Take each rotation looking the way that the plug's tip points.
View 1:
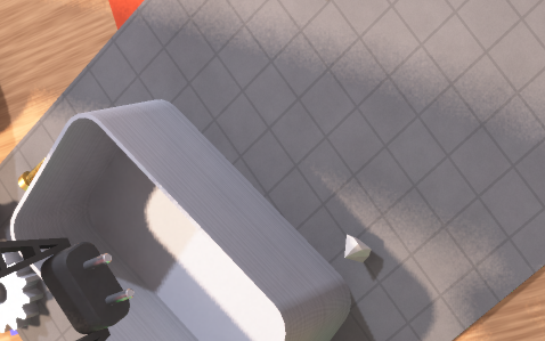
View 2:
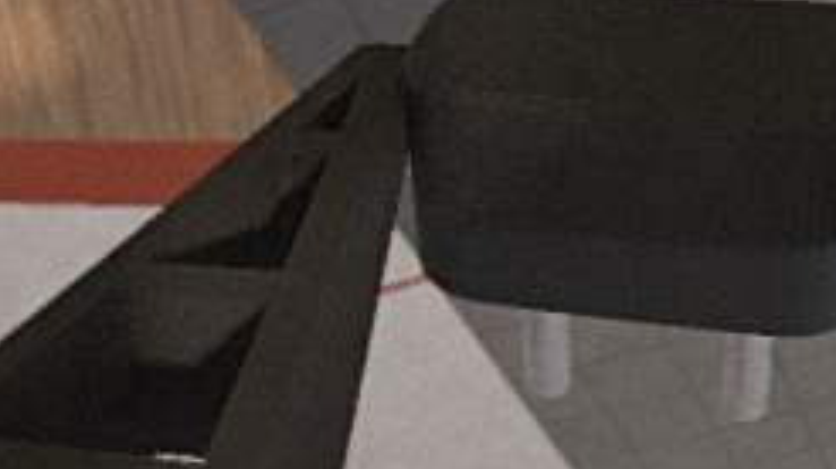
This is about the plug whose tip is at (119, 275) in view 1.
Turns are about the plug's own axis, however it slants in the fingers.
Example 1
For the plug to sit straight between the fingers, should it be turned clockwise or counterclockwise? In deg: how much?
Counterclockwise, 9.6°
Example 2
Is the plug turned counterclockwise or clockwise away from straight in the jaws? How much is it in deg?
Clockwise, 9.6°
